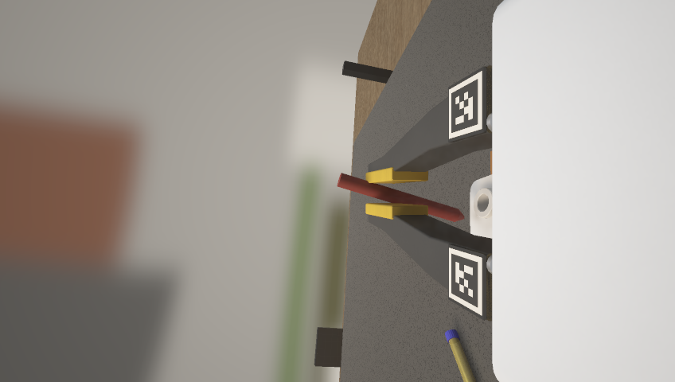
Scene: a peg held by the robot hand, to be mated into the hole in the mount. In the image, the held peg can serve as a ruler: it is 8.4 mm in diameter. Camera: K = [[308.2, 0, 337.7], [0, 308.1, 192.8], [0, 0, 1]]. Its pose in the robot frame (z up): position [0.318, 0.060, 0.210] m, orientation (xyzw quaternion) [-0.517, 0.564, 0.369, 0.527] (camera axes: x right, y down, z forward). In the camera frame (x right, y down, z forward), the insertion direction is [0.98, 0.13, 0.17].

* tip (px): (463, 217)
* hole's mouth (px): (482, 202)
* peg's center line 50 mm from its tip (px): (386, 194)
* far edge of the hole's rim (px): (477, 202)
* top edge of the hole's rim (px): (483, 193)
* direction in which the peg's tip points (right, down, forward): [0.95, 0.29, 0.11]
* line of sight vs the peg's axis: 61 deg
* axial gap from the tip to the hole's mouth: 5.0 mm
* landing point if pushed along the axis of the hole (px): (471, 218)
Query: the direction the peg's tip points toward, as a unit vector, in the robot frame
[-0.17, -0.03, -0.99]
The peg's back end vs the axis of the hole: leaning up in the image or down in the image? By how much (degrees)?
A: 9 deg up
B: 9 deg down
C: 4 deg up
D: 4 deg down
A
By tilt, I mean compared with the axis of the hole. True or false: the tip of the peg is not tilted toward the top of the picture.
True
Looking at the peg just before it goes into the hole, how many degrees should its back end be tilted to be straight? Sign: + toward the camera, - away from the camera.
+4°
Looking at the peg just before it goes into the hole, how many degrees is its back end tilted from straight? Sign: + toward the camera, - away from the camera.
-4°
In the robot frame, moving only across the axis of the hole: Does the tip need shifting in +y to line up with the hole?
no
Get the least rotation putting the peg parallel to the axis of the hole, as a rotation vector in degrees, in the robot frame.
[1, -10, 0]
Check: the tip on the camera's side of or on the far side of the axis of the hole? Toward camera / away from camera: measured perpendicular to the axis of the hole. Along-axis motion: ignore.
far side
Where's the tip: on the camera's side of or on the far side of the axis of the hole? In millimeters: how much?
far side, 8.9 mm
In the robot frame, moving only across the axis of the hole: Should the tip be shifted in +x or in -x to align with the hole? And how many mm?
+x, 8.1 mm
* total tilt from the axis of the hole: 10 deg
